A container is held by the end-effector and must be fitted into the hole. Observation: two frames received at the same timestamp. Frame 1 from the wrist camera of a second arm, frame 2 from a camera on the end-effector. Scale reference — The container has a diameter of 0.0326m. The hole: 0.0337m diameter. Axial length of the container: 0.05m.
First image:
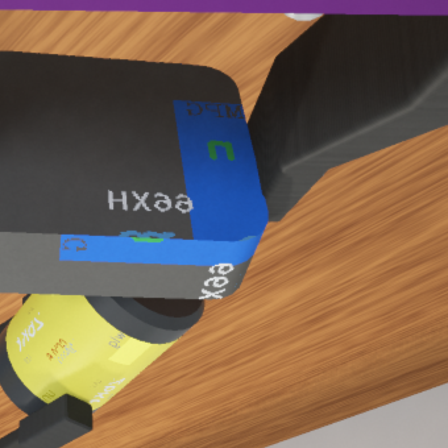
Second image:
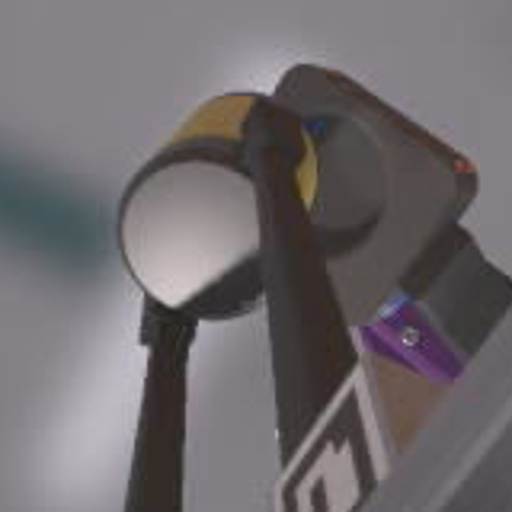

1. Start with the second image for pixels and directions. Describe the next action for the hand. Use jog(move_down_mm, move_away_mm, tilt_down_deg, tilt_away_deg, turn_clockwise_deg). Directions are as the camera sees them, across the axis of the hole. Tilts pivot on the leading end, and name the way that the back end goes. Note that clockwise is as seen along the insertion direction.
jog(5.5, -8.9, -17, 21, 0)
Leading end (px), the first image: (152, 263)
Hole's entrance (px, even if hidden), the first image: (113, 200)
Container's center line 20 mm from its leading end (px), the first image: (104, 313)
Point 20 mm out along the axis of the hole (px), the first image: (103, 266)
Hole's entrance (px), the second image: (318, 182)
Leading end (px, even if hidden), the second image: (248, 158)
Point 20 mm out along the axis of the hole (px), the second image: (278, 183)
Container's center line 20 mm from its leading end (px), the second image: (232, 186)
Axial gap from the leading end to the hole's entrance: 17.6 mm
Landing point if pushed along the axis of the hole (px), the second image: (285, 159)
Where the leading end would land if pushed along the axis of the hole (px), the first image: (166, 205)
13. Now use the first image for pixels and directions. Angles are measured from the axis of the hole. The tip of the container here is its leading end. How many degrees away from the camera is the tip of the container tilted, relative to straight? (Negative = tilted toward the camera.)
9°
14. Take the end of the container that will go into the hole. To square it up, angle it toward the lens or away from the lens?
Toward the lens
